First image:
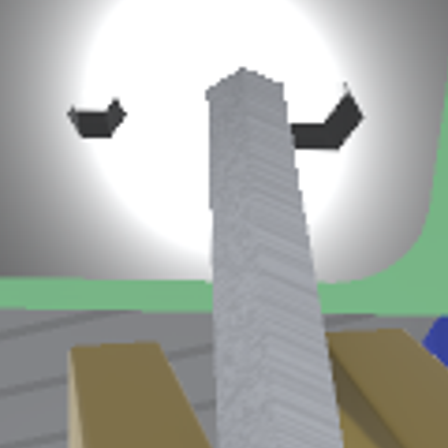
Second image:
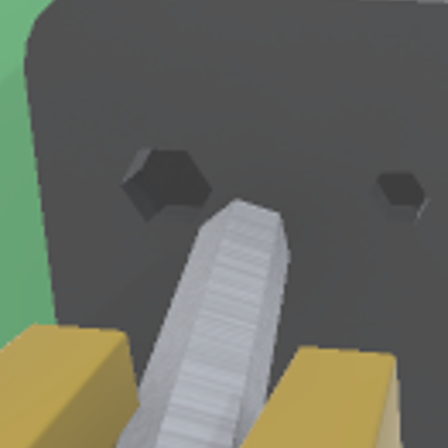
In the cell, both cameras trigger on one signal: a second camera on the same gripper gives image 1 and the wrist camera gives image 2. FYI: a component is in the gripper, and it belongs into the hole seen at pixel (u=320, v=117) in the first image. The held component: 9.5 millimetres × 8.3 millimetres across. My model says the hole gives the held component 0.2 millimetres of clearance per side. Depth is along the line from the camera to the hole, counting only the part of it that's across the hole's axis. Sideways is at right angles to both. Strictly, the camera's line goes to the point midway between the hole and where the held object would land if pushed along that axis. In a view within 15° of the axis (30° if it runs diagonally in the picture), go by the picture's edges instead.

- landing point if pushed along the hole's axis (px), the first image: [237, 84]
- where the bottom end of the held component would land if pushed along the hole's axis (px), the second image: [257, 225]
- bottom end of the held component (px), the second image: [245, 240]
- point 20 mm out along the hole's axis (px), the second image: [99, 247]
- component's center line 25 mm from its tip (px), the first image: [258, 226]
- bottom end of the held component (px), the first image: [246, 105]
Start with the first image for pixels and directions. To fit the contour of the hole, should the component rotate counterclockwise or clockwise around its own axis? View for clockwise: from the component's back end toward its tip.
counterclockwise
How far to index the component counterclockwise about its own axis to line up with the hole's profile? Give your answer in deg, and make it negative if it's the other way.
20
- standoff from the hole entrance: 5.3 mm
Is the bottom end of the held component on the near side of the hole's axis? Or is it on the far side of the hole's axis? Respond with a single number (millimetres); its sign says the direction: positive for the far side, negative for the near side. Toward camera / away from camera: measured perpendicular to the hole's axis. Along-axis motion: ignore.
-8.1
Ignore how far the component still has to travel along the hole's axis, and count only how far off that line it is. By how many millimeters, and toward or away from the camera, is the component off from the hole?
8.1 mm toward the camera.
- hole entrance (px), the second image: [166, 187]
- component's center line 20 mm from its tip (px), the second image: [226, 312]
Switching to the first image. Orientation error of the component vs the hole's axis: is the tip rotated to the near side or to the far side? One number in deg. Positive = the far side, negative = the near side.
5
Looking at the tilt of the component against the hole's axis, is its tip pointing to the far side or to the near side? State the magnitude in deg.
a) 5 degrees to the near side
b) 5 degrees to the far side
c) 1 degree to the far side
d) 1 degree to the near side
b
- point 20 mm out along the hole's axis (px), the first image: [371, 209]
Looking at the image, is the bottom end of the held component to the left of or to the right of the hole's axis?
left
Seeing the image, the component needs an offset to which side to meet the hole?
The right
